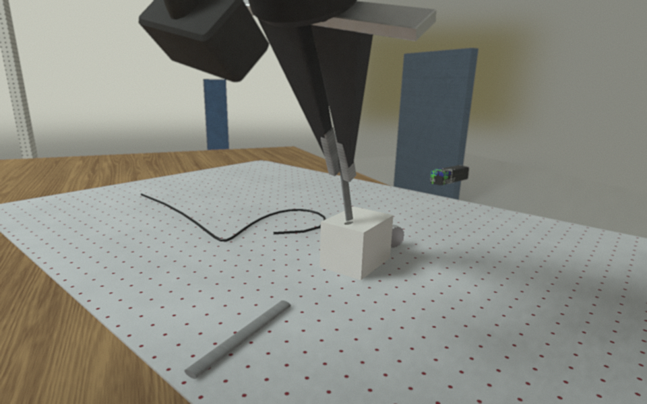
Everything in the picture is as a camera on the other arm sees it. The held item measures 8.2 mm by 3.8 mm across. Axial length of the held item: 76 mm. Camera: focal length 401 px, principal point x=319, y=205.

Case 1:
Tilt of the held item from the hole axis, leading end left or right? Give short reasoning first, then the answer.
Leading end at x=349, y=219
20 mm back along its center line: x=346, y=193
If it were straight, that would be at x=350, y=193
The difference has a component of 4.6 px left
At about 1.39 px/mm, that's 4.6 / 1.39 = 3.3 mm
Its rear end leans asin(3.3 / 20) = 9° that way, so its leading end points right
=> Right
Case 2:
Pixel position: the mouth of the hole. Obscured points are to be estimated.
x=348, y=223
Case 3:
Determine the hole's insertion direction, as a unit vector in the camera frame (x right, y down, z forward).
[-0.02, 0.96, 0.29]
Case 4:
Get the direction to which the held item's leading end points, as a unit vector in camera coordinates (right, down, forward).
[0.13, 0.97, 0.18]
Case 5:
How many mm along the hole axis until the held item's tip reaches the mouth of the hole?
1.9 mm
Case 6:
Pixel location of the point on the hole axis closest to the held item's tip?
x=348, y=220
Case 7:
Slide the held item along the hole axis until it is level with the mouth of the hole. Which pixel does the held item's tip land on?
x=349, y=222
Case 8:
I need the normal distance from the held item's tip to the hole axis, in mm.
1.9 mm
